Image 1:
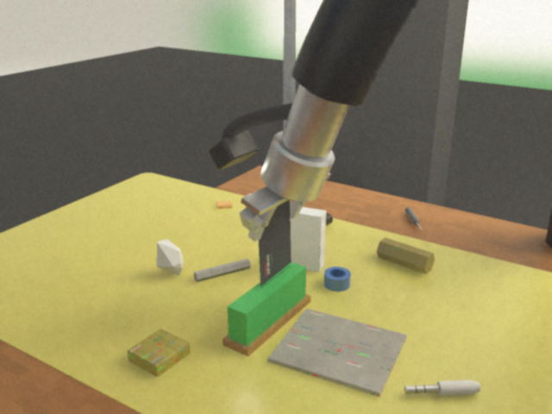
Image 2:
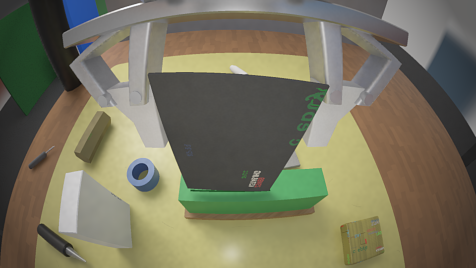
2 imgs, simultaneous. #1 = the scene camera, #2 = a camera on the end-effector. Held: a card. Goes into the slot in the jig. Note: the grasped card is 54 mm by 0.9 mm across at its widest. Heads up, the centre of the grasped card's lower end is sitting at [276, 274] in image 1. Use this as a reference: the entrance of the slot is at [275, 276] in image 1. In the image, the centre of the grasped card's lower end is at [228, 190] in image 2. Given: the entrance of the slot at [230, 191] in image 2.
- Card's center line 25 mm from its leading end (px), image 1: [275, 253]
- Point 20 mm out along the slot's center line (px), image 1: [275, 259]
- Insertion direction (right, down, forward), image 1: [0.00, 0.91, 0.40]
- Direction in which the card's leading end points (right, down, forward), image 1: [0.03, 0.89, 0.45]
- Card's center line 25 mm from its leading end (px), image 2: [230, 174]
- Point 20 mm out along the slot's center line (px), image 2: [230, 179]
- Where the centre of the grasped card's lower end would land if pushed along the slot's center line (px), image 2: [228, 191]
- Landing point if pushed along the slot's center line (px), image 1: [276, 276]
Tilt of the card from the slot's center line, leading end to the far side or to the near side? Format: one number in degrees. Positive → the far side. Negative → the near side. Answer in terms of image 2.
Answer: 0
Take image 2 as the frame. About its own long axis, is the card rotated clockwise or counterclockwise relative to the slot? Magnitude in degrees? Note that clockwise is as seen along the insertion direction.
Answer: 1 degree clockwise
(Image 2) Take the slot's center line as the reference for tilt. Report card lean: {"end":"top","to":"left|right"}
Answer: {"end":"top","to":"right"}
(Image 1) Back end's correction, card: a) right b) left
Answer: a
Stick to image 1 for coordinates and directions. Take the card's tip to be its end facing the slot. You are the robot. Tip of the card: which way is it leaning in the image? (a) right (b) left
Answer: a
